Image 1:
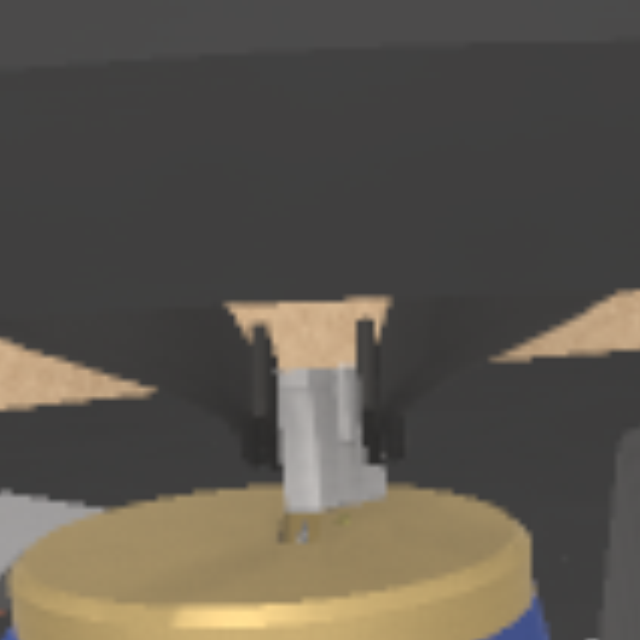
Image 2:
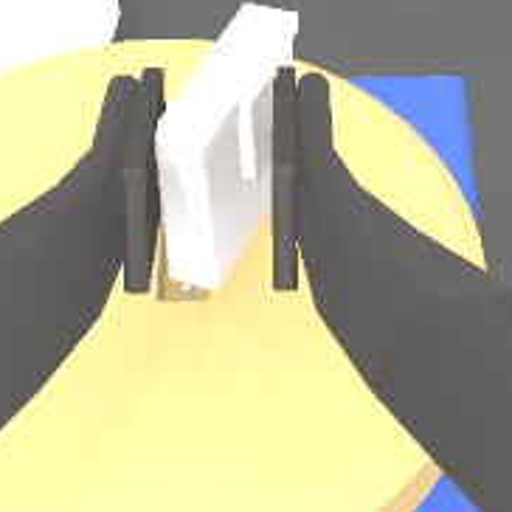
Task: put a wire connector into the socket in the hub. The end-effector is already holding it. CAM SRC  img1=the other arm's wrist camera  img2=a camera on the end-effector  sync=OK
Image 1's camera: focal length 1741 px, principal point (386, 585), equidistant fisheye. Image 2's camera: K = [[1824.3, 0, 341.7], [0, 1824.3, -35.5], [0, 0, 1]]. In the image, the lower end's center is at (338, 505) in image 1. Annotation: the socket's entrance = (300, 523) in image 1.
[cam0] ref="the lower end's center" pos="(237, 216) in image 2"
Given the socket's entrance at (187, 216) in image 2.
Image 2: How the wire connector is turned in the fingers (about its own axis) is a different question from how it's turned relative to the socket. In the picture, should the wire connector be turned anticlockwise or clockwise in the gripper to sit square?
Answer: anticlockwise

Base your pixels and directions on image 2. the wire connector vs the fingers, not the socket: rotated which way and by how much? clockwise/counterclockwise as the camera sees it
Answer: clockwise, 23°

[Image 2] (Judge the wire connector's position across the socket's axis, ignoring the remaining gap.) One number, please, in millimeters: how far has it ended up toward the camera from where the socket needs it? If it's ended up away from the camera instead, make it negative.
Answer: +2.8 mm

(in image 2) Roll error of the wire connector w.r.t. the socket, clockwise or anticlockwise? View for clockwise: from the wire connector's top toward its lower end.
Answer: clockwise

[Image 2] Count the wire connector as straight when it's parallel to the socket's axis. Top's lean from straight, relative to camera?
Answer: 9° away from the camera.

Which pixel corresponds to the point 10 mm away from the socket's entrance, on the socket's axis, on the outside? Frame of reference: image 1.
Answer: (296, 448)

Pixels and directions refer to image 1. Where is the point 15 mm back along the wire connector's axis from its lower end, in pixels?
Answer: (328, 388)

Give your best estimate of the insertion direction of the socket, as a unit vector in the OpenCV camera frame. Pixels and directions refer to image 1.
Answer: [0.05, 0.96, 0.27]

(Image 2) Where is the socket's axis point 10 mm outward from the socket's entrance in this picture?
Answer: (181, 150)

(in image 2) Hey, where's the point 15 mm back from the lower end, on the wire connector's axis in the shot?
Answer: (226, 96)

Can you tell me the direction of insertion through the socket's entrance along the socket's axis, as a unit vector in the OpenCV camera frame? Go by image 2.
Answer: [0.00, 0.73, 0.69]

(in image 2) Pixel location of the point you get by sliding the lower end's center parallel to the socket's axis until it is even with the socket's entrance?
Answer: (238, 234)

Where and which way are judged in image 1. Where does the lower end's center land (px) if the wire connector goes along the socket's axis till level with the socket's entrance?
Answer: (339, 526)

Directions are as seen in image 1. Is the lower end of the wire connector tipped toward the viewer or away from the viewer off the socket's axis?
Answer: toward

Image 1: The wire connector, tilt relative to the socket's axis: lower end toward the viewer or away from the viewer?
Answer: toward

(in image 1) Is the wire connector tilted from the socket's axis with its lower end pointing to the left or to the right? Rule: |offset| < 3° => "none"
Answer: none
